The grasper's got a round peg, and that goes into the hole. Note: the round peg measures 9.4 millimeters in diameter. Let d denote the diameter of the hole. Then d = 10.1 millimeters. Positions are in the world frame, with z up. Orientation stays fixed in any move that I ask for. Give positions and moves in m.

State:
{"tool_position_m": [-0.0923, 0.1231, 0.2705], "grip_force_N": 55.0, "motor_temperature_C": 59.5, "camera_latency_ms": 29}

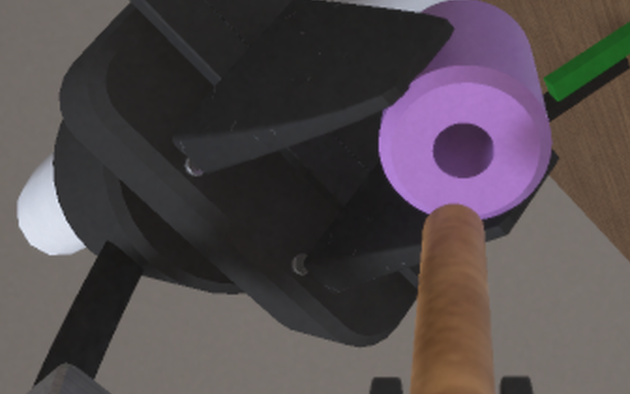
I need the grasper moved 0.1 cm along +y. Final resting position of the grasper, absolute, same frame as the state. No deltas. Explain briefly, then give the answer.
Now at [-0.0923, 0.1231, 0.2705]
Move by [0.0000, 0.0010, 0.0000]
x: -0.0923 + 0.0000 = -0.0923
y: 0.1231 + 0.0010 = 0.1241
z: 0.2705 + 0.0000 = 0.2705
So: [-0.0923, 0.1241, 0.2705]
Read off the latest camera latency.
29 ms
